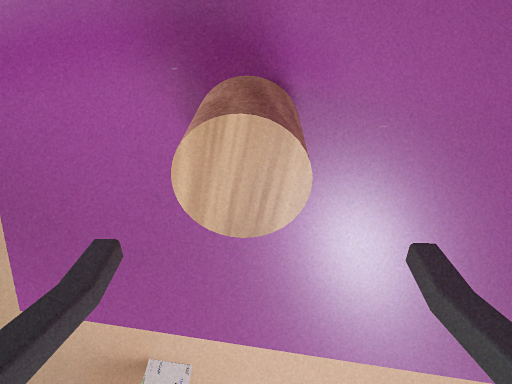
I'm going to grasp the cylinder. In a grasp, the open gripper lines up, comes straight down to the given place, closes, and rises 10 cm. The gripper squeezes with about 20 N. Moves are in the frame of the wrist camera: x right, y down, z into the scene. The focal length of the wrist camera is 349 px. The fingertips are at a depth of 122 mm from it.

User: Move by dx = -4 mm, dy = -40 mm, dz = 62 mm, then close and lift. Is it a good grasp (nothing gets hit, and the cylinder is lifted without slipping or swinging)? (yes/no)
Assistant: yes

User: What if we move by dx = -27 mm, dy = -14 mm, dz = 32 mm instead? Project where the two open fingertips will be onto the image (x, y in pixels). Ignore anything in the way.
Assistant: (89, 205) and (314, 207)

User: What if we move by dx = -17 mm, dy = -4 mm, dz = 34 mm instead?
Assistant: (112, 226) and (336, 229)

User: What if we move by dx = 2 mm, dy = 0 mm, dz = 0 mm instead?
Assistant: (127, 249) and (413, 253)

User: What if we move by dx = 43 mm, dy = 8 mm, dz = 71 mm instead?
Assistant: (247, 242) and (429, 244)
